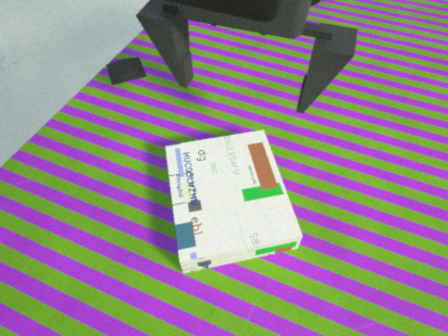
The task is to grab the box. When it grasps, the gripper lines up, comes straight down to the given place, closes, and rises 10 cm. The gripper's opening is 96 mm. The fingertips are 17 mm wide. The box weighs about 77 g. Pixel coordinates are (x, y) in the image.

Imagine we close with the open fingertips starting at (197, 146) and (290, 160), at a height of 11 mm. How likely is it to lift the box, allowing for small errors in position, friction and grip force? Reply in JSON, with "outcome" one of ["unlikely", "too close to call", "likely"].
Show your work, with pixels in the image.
Way in: a finger hits the box at (193, 142).
Answer: {"outcome": "unlikely"}
